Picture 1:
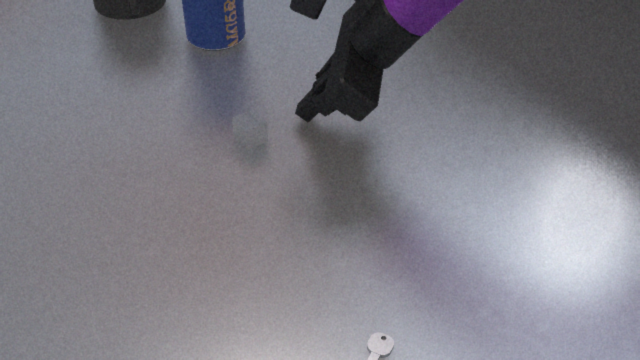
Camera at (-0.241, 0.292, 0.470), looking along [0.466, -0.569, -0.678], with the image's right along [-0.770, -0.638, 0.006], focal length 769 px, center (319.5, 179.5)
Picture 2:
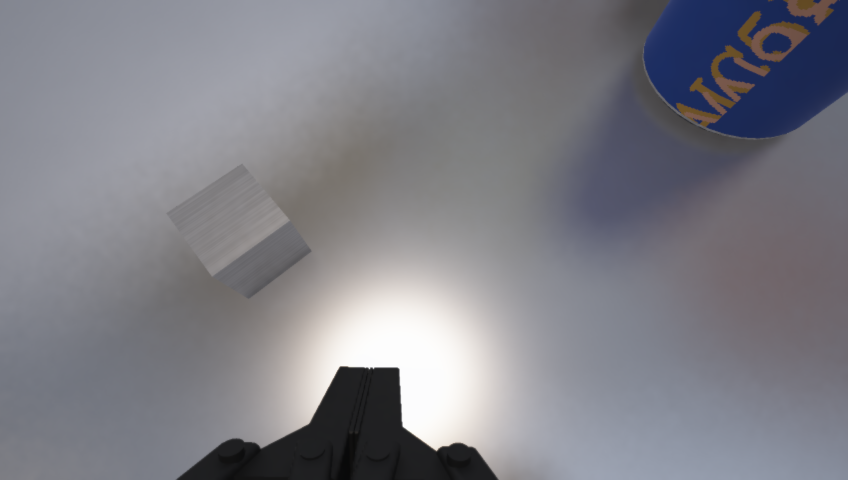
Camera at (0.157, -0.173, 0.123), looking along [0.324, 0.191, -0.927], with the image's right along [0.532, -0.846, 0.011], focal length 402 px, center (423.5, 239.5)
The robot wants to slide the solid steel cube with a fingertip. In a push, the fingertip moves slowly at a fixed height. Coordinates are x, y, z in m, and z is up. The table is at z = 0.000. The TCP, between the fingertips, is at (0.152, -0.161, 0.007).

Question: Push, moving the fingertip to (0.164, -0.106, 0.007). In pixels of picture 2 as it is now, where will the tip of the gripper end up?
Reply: (247, 256)

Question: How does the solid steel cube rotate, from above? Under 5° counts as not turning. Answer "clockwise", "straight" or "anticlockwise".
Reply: clockwise
